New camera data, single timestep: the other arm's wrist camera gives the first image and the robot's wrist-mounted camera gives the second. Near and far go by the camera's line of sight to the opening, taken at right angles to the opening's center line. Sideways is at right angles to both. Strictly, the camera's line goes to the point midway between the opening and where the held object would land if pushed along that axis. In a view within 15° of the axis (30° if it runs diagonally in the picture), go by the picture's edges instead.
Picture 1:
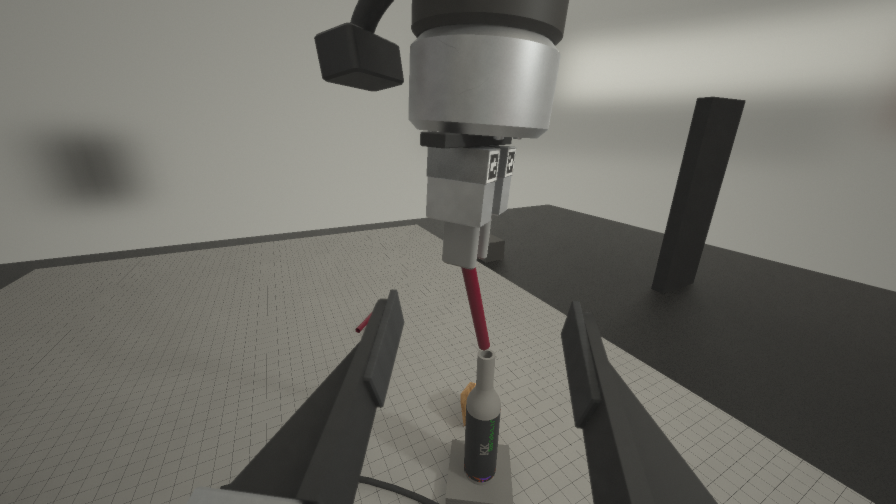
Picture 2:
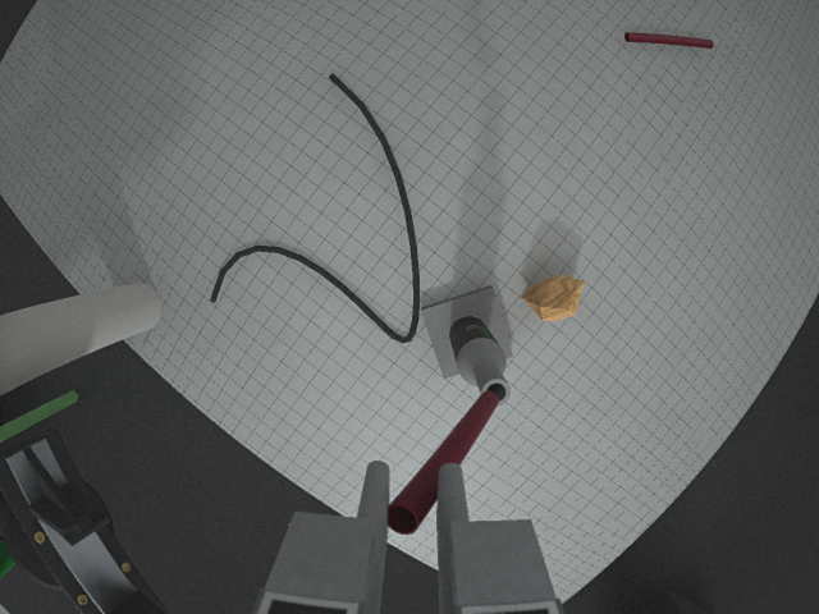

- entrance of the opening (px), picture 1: (486, 354)
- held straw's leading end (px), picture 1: (484, 345)
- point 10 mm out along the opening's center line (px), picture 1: (487, 343)
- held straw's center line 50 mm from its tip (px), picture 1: (475, 301)
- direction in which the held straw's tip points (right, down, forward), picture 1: [0.19, 0.78, 0.59]
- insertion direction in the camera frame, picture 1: [-0.01, 0.94, 0.33]
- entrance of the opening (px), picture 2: (496, 392)
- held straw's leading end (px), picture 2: (488, 400)
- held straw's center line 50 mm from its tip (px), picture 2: (459, 441)
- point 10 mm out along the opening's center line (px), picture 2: (499, 400)
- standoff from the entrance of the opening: 11.8 mm
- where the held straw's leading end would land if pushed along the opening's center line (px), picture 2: (485, 391)
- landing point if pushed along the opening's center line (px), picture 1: (483, 357)
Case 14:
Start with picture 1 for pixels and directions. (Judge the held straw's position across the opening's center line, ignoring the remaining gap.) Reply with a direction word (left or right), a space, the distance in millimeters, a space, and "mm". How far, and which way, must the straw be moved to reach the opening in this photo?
right 2.3 mm
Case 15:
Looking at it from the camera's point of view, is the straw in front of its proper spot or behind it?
front
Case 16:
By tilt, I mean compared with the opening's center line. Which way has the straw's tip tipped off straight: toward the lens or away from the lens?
Away from the lens, by 19°.
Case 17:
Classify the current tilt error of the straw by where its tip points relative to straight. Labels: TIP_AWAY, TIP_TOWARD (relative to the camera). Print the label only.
TIP_AWAY
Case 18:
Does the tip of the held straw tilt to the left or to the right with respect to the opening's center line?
right
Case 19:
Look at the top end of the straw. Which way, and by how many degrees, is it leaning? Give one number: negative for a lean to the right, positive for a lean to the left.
+9°
